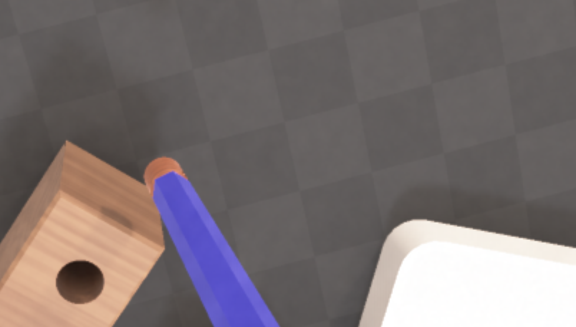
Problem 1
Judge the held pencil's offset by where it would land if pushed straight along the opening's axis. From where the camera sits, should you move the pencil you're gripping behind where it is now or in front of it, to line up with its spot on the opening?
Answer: Behind
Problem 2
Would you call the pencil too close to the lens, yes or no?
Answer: Yes
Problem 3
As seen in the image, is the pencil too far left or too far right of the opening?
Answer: Too far right
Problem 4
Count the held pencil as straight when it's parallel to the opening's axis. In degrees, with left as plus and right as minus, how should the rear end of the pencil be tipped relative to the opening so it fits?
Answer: +7°
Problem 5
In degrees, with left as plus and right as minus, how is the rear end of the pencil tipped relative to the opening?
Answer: -7°
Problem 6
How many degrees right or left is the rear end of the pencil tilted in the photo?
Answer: 7° right.
